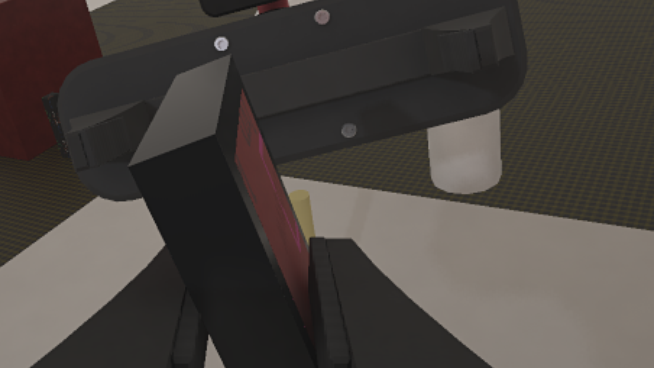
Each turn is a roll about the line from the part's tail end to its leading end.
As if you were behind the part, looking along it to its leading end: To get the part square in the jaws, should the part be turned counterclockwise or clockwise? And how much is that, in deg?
Clockwise, 21 degrees
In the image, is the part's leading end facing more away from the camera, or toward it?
Away
